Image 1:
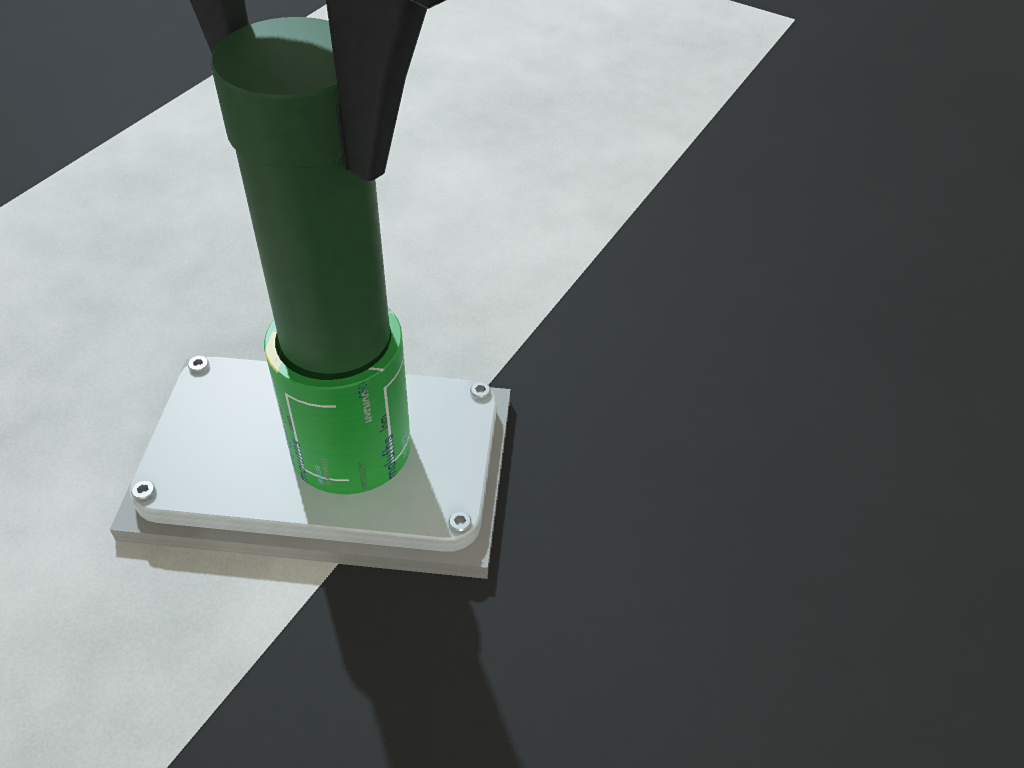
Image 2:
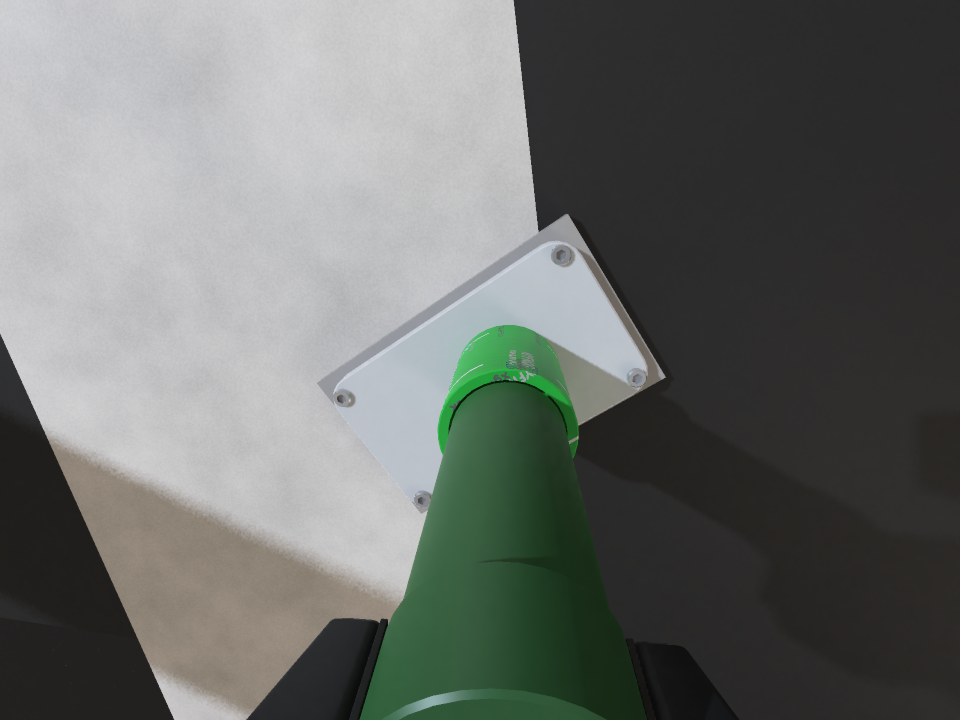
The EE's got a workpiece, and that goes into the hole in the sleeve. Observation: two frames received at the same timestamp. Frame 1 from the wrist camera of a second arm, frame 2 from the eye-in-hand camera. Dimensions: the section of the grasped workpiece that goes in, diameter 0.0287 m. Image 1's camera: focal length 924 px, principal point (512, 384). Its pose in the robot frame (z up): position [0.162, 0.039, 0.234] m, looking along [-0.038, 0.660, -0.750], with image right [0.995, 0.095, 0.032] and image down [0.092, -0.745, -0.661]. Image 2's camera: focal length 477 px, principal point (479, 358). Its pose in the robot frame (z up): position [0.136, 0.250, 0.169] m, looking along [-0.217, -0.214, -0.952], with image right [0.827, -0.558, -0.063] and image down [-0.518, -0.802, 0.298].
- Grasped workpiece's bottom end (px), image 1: (334, 332)
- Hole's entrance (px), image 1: (333, 336)
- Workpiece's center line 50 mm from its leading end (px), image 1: (309, 173)
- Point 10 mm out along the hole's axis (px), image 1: (328, 309)
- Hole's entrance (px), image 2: (507, 436)
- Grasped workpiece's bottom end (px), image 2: (507, 435)
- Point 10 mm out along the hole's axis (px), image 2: (507, 455)
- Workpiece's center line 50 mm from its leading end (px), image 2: (505, 586)
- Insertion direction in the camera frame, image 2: [0.06, -0.30, 0.95]
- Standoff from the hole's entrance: 1 mm
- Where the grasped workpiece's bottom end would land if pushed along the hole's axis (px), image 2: (507, 433)
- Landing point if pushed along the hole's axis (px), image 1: (335, 335)

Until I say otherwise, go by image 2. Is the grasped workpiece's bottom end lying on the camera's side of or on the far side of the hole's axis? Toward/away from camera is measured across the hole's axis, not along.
Camera's side

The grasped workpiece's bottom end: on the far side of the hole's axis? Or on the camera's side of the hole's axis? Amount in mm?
Camera's side, 1 mm

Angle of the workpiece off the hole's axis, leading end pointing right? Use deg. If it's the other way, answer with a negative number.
0
